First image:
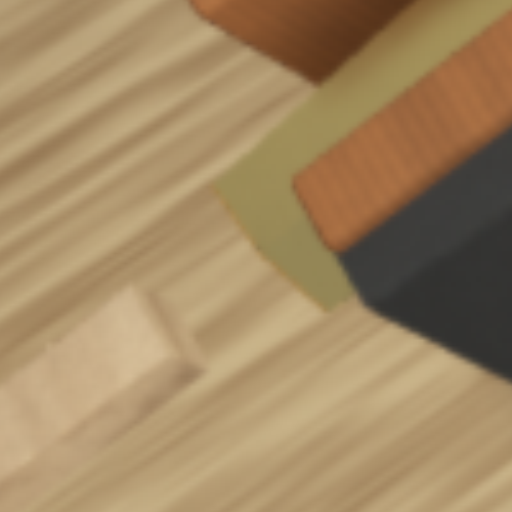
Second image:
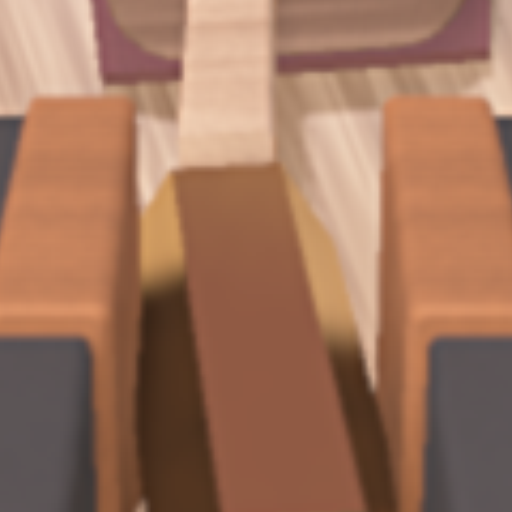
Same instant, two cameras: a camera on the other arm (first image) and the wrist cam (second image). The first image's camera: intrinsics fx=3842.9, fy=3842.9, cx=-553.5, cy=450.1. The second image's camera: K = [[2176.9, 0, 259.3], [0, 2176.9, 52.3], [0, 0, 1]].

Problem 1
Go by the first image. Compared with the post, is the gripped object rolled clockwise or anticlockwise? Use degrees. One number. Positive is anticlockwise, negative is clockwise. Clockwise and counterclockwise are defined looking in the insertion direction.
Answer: -4
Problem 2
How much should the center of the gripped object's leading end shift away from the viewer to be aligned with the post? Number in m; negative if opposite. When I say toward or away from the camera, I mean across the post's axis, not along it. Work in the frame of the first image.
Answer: 0.0000
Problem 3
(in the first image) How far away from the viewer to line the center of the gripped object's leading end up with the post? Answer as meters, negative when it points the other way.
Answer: 0.0000
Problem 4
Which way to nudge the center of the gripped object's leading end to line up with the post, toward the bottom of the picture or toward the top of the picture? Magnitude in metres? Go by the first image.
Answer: 0.0000 m
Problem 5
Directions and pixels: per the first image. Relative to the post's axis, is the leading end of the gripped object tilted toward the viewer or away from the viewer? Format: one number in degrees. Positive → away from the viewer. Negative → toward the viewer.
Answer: -5
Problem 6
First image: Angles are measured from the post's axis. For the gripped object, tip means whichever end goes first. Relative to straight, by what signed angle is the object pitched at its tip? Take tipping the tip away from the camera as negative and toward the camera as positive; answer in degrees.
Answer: +5°
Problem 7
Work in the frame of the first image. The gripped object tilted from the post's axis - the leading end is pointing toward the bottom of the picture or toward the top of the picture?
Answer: Down
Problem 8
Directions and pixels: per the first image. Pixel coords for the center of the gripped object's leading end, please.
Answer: [276, 246]
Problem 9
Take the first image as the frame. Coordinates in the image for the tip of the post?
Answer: [170, 327]
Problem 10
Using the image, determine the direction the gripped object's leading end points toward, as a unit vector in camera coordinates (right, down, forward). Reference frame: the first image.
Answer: [-0.67, 0.64, 0.37]
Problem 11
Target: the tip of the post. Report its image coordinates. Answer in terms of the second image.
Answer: [227, 174]
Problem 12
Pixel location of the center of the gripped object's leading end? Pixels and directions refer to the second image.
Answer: [226, 245]
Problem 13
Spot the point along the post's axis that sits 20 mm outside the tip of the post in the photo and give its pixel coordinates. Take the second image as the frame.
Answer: [223, 331]
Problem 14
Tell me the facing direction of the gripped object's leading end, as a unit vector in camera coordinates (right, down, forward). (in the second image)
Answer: [-0.11, -0.44, 0.89]
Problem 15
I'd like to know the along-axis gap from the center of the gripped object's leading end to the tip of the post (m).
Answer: 0.0097 m
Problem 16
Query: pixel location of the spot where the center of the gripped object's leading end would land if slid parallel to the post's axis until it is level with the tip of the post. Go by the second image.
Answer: [228, 174]
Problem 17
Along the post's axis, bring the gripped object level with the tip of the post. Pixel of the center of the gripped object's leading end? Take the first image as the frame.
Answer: [170, 327]
